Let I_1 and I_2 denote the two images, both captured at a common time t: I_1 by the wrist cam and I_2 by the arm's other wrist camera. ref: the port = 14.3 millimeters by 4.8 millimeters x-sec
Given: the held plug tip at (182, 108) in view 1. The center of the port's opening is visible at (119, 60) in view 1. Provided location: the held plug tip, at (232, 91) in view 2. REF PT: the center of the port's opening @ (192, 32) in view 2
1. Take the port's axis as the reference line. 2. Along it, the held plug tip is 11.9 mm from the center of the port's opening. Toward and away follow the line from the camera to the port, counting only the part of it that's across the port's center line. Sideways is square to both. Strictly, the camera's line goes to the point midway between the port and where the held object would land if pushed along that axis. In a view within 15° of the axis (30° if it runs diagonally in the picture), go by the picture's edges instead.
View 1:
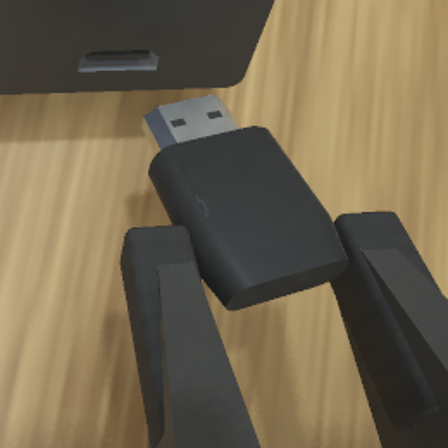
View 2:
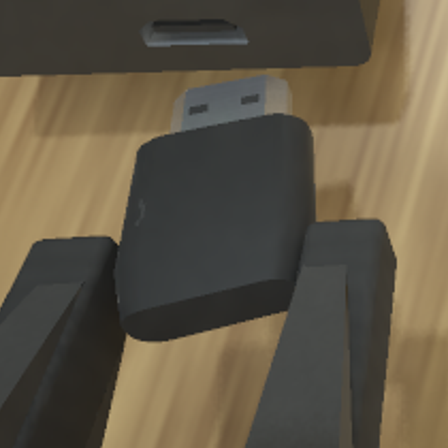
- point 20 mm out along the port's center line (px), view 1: (139, 150)
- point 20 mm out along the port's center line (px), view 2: (143, 143)
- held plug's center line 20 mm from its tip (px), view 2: (222, 219)
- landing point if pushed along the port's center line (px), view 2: (253, 30)
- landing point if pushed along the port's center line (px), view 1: (166, 59)
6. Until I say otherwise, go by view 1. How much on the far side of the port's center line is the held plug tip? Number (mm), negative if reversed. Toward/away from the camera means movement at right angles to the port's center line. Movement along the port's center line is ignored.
2.8
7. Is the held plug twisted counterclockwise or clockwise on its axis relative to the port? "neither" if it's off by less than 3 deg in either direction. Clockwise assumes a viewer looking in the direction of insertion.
neither
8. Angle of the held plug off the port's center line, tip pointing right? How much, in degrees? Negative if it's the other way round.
-11
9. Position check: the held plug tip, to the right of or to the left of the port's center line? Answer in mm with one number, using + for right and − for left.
8.1
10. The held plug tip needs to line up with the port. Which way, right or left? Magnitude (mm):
left, 8.1 mm
